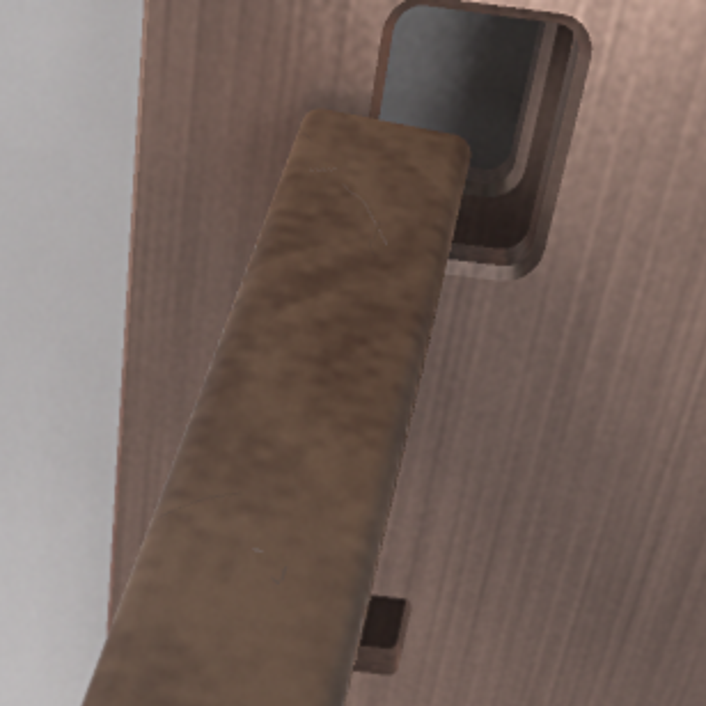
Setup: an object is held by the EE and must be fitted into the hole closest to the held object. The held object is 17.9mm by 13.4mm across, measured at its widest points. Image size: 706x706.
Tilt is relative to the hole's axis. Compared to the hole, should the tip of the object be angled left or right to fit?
Left.
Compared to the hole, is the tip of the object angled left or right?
Right.
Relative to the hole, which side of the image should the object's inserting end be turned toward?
Left
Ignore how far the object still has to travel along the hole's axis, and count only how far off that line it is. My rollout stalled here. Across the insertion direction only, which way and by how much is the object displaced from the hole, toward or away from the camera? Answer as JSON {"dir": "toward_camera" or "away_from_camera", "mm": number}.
{"dir": "away_from_camera", "mm": 4}
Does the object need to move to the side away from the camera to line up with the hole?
No
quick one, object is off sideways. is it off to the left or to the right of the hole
to the left
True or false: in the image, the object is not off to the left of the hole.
False
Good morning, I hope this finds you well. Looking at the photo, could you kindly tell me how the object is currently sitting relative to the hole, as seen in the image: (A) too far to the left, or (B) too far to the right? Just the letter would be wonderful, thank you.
A
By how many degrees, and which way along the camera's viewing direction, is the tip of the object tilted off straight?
7° toward the camera
